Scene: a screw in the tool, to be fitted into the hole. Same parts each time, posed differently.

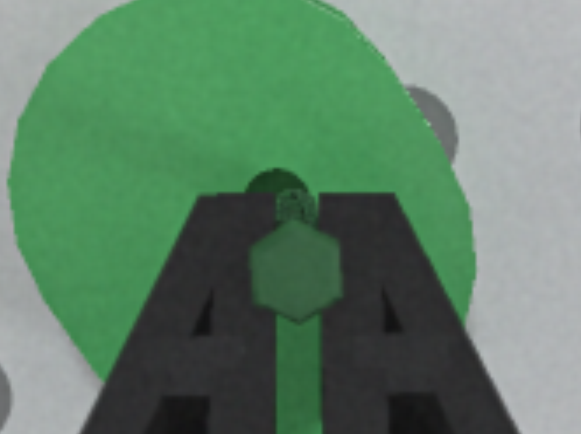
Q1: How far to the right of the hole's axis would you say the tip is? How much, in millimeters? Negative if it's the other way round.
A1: 1
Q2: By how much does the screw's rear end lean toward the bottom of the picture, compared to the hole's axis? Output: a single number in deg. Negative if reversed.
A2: 1
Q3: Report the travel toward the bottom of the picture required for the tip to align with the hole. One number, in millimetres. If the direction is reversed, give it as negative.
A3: 0

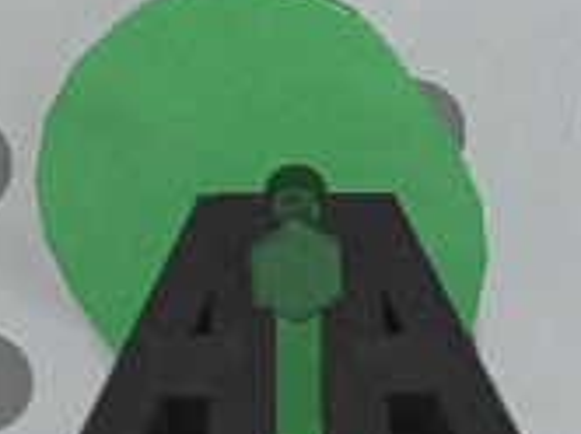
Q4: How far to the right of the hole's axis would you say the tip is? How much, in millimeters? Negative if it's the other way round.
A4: 0
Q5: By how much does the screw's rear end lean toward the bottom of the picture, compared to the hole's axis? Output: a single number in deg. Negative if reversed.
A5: 0
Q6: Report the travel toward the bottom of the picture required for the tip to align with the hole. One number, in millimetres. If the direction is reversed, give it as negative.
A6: 0

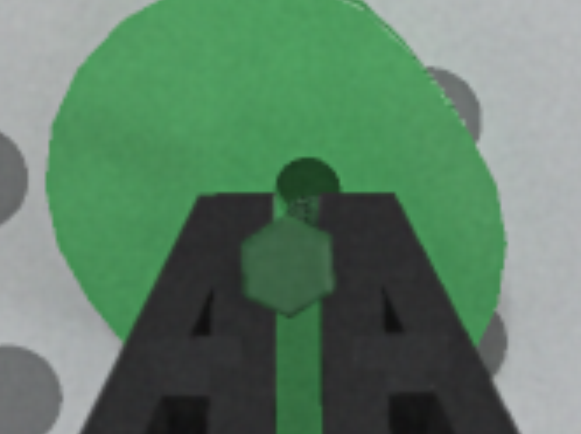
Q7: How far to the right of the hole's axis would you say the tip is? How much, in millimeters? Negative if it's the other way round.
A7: 0
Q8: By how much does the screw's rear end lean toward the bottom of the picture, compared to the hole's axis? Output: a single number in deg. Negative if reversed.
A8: -2
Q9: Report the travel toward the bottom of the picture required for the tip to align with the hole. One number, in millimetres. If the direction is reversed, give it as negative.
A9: -1

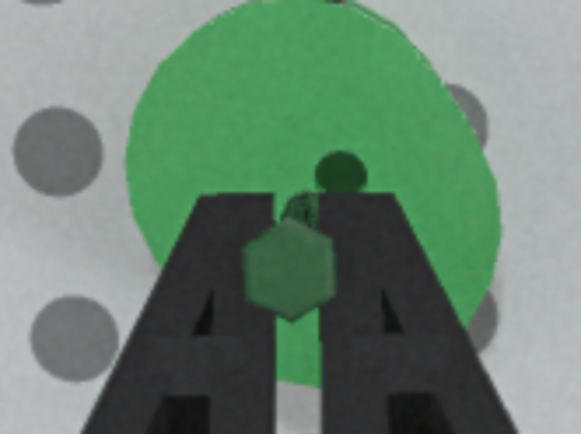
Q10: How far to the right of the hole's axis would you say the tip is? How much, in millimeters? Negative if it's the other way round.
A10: -2
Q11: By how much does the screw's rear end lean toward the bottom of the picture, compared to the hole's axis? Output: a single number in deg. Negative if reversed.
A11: 0
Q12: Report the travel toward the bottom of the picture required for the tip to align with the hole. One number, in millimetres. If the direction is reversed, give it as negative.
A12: 2

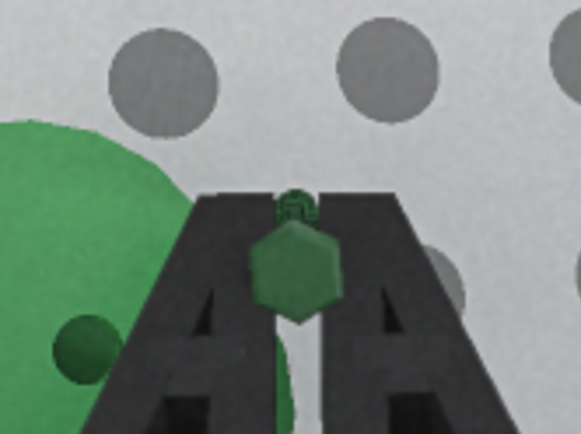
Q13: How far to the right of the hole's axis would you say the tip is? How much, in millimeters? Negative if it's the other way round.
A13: 13
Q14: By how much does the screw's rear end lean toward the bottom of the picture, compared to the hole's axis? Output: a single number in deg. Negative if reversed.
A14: 17
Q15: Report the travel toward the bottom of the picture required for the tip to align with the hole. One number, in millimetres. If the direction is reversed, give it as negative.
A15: 9

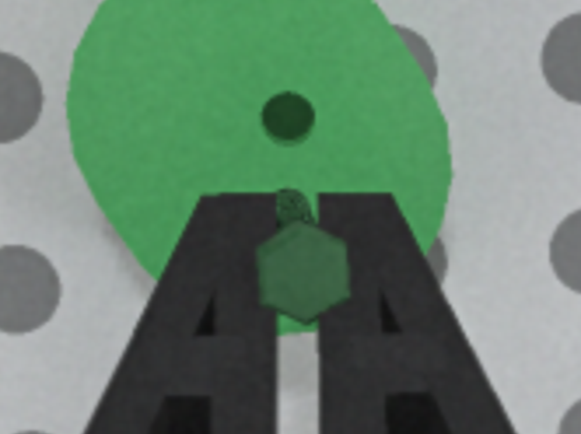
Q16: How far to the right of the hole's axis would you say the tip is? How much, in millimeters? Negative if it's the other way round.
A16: 0
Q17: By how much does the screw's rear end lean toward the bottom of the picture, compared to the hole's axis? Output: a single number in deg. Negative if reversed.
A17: 0
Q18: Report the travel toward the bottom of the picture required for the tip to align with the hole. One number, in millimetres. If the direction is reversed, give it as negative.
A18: -2

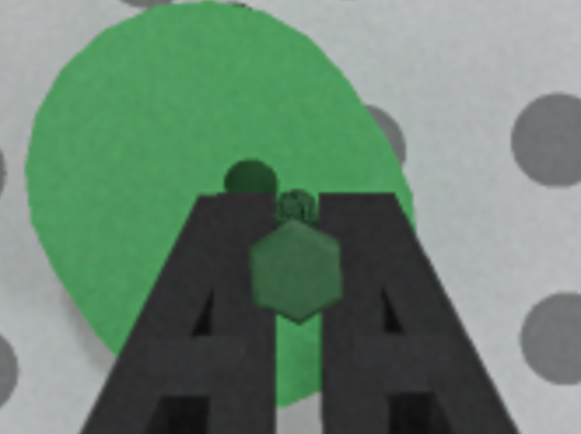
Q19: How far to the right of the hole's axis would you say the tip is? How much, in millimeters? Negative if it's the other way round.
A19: 3
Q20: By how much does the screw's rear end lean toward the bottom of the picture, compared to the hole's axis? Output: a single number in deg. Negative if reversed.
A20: 6
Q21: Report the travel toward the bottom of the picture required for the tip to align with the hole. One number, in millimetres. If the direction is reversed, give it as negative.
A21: 0

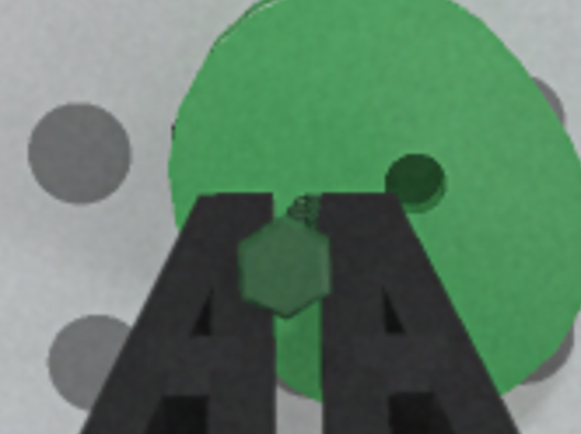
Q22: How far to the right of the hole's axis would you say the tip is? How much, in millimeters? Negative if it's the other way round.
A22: -7
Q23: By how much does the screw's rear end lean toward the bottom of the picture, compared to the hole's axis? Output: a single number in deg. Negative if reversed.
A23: -2
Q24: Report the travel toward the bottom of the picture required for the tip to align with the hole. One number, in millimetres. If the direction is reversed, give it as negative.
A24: 0
